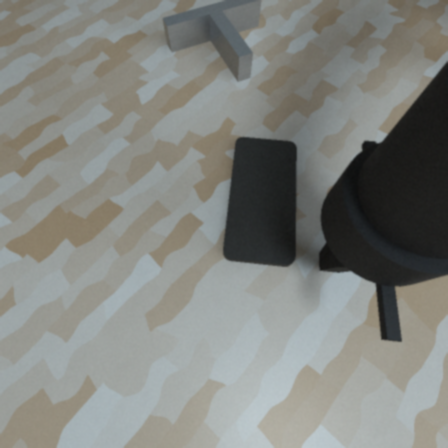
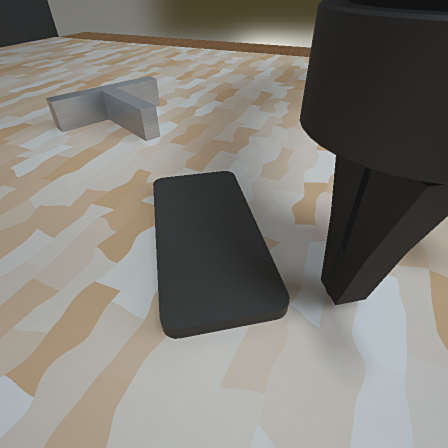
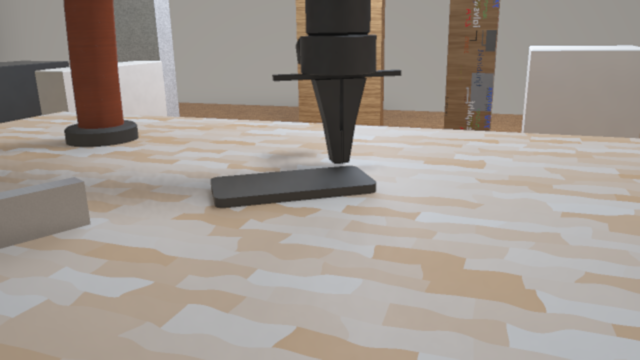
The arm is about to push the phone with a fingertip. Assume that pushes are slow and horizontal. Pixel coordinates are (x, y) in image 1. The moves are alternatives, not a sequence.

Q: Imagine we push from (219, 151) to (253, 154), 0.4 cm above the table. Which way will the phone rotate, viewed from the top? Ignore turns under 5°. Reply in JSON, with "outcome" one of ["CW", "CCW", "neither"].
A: {"outcome": "CW"}

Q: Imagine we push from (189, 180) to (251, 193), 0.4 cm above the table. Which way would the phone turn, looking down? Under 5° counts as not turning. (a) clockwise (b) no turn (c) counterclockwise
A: b

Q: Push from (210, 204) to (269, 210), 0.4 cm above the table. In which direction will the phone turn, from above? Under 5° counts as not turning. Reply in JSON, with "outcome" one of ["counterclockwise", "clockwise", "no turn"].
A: {"outcome": "counterclockwise"}

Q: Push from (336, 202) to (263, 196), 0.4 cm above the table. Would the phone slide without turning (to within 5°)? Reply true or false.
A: true

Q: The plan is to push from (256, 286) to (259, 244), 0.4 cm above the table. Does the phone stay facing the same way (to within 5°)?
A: Yes

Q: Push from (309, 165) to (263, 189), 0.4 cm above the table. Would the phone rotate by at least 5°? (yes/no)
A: yes
